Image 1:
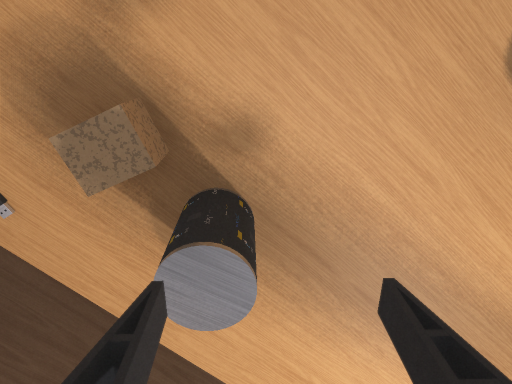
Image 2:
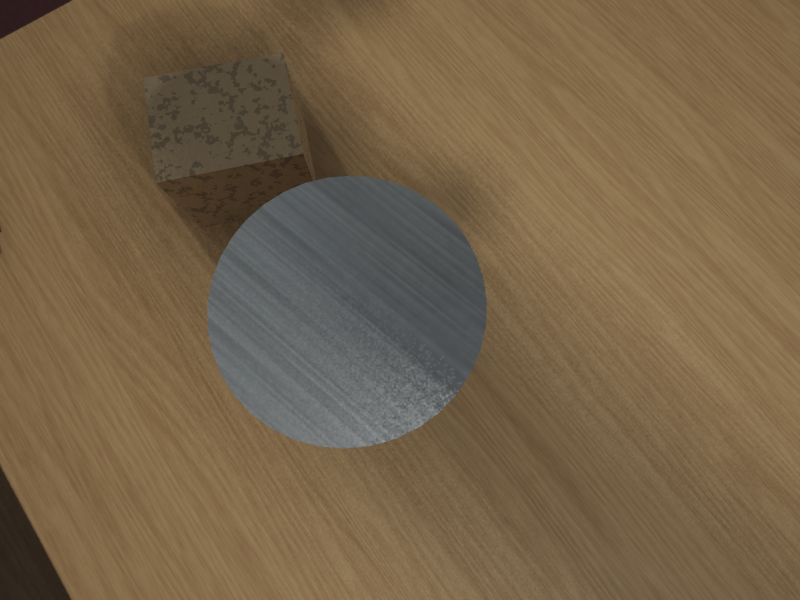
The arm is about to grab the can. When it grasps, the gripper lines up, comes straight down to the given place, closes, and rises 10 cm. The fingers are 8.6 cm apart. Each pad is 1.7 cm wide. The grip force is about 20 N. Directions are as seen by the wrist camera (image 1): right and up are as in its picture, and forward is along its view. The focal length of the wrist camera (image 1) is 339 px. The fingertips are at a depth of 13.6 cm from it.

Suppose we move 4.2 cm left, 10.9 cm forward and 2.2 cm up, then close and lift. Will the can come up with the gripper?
No.

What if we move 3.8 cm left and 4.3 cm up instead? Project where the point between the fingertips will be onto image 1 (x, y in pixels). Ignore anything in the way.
[178, 189]

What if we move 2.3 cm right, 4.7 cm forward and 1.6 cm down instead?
[311, 299]
